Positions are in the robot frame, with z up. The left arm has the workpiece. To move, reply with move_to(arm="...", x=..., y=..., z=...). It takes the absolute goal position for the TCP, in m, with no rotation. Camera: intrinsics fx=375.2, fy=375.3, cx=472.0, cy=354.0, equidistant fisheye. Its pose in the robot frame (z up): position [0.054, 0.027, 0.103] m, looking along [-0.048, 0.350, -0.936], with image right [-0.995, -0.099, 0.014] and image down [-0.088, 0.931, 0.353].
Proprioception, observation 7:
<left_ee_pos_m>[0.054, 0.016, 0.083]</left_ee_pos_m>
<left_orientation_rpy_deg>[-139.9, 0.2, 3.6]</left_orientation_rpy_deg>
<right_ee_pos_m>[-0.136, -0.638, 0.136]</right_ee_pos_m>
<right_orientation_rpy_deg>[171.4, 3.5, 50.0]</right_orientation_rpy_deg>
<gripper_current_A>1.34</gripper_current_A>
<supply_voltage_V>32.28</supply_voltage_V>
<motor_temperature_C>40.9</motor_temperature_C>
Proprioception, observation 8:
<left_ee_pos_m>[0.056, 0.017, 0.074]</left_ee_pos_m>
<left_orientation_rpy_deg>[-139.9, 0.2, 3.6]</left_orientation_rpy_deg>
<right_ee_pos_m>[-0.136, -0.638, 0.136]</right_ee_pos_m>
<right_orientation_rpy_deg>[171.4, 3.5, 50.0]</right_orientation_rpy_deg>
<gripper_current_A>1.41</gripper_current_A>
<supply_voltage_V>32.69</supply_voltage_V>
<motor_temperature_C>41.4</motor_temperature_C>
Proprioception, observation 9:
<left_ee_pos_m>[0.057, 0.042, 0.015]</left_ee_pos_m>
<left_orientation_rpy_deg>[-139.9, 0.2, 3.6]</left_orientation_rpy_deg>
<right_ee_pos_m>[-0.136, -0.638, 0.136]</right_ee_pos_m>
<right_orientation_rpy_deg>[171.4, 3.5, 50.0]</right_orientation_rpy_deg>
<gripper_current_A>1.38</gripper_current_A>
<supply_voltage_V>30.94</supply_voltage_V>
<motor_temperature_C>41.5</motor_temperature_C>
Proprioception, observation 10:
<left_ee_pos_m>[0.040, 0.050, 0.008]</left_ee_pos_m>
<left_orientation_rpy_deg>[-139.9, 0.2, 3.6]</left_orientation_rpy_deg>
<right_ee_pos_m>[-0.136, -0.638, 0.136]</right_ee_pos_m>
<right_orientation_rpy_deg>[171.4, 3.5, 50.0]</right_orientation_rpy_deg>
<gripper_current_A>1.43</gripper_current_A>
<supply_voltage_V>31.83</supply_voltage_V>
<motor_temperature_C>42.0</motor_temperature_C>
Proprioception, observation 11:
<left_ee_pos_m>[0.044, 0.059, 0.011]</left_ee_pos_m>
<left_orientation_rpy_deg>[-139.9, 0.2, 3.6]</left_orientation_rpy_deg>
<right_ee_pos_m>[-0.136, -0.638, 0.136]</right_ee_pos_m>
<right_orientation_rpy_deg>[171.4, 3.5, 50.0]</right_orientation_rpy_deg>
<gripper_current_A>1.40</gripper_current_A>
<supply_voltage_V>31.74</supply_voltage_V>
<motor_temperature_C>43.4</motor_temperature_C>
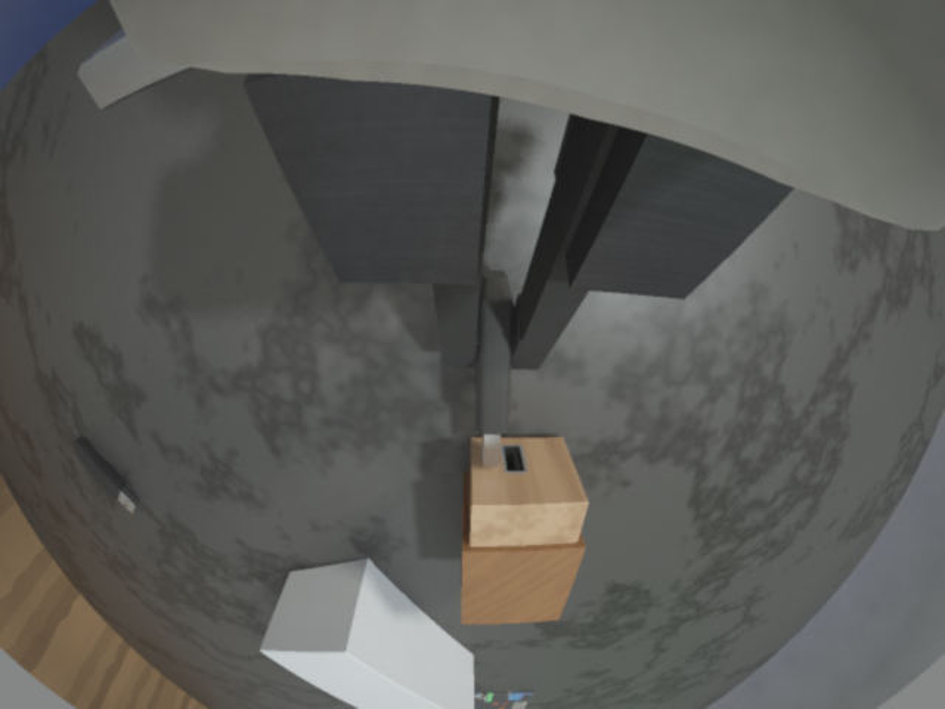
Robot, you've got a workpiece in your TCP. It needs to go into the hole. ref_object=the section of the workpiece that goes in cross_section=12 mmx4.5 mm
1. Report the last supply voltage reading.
31.74 V
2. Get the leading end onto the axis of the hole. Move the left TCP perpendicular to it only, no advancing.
move_to(arm="left", x=0.037, y=0.058, z=0.011)
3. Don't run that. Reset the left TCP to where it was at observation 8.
move_to(arm="left", x=0.056, y=0.017, z=0.074)
